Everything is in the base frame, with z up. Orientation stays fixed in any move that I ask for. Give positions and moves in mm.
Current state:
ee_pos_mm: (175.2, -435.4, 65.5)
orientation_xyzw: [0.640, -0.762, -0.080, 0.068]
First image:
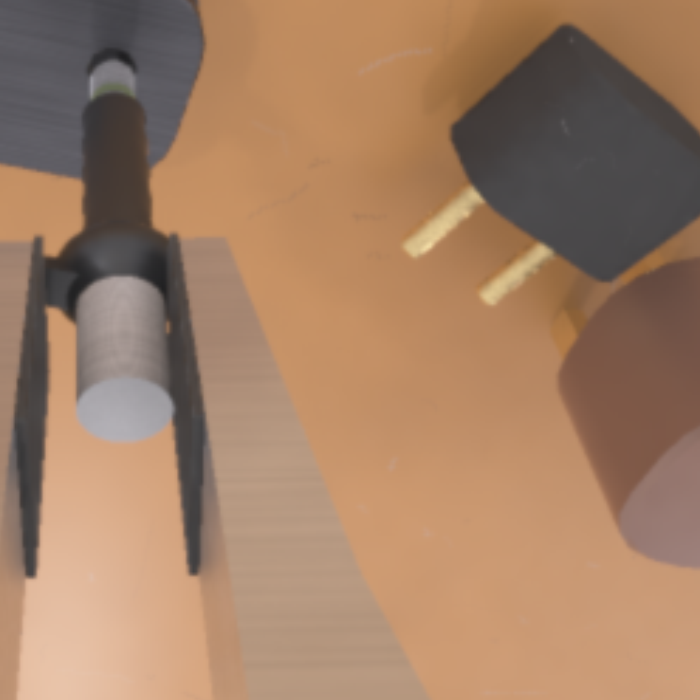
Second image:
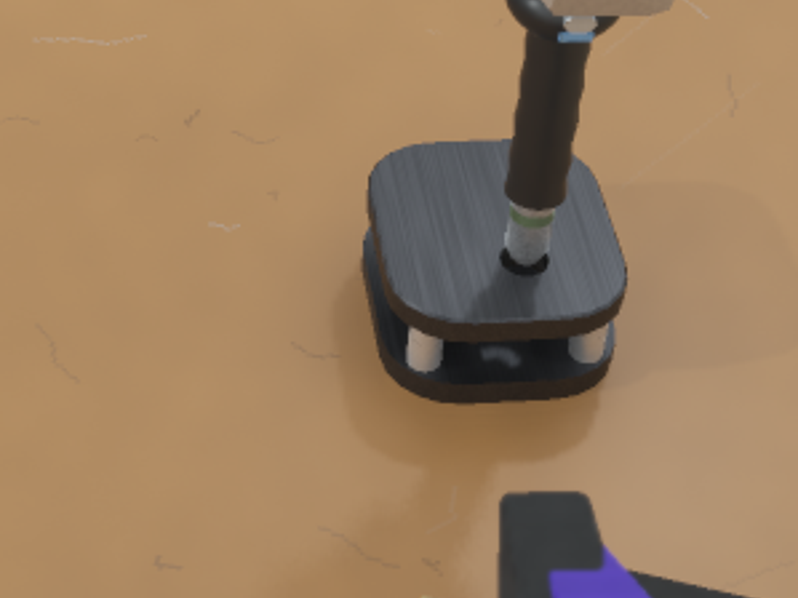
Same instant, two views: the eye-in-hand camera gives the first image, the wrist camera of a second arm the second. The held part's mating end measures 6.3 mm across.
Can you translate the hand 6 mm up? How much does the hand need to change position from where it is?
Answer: (0.0, 0.0, 6.0)
